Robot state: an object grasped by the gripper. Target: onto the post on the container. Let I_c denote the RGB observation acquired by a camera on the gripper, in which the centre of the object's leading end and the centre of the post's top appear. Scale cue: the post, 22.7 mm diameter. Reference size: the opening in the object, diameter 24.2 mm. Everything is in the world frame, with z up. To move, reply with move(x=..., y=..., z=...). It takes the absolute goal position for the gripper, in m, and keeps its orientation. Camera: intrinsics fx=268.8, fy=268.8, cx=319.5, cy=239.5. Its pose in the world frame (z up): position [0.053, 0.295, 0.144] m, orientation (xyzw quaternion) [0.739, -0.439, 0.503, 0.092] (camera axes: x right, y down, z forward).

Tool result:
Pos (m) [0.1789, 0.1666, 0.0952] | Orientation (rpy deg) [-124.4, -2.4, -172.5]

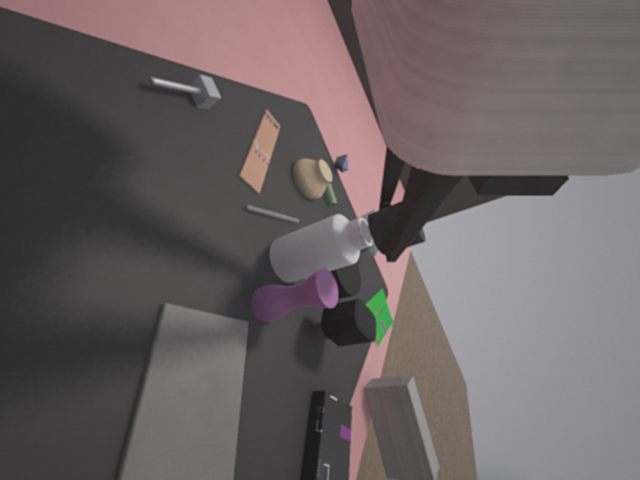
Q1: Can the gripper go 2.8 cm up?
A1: move(x=0.1789, y=0.1666, z=0.1232)

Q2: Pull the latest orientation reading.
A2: [-124.4, -2.4, -172.5]
